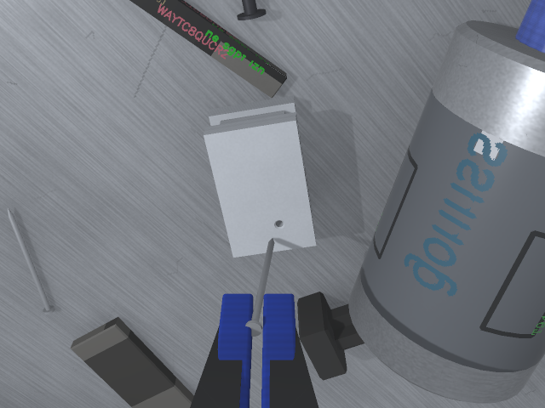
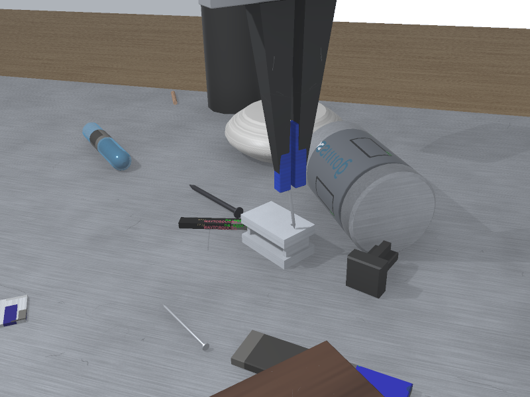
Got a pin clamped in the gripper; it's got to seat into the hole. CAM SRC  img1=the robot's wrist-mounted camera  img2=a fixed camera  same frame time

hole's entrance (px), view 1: (279, 224)
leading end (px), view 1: (272, 238)
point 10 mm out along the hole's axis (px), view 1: (279, 241)
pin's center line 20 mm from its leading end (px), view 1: (265, 271)
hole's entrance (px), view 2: (293, 224)
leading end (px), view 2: (294, 228)
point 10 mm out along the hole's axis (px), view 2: (293, 211)
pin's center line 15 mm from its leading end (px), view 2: (291, 209)
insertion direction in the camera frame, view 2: [0.02, 0.88, 0.48]
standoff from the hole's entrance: 0.2 mm
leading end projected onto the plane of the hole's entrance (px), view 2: (294, 228)
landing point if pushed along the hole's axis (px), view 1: (272, 237)

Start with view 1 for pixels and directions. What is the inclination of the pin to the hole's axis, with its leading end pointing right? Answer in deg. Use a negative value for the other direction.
6

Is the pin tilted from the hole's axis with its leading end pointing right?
yes

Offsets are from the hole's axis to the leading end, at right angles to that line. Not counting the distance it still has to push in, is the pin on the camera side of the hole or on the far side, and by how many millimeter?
On the far side, 5.0 mm.

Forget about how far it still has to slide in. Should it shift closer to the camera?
Yes

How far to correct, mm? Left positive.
-2.4 mm

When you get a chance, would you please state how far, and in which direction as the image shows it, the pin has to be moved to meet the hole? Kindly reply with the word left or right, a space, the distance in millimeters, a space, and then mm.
right 2.4 mm

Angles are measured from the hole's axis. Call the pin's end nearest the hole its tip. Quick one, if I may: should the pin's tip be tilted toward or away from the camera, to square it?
Toward

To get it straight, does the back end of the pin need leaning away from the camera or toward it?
Away from the camera

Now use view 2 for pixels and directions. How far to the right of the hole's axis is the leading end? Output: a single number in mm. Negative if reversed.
0.9
